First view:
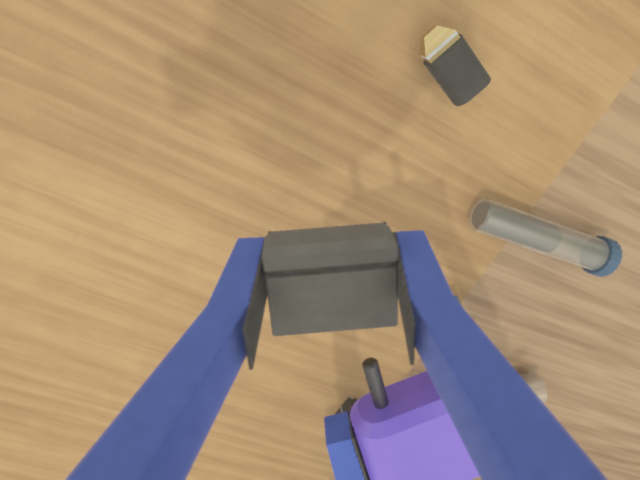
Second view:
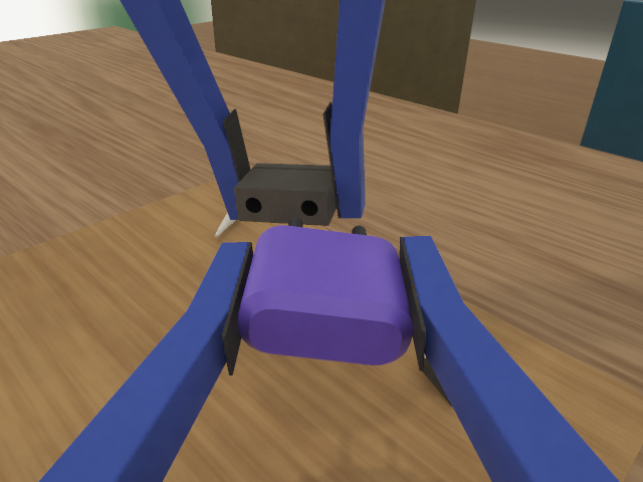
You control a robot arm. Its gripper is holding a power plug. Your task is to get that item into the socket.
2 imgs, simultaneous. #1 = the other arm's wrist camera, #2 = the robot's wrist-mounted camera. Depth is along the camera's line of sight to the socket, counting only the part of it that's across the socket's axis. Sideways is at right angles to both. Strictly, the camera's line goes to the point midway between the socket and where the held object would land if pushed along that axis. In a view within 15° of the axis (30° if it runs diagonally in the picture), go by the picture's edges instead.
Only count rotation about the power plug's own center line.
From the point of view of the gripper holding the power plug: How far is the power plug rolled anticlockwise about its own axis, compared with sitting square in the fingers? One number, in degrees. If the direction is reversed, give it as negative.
-10

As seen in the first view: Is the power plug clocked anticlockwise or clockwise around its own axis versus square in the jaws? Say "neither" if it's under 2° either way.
Anticlockwise

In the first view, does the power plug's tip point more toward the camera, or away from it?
Toward
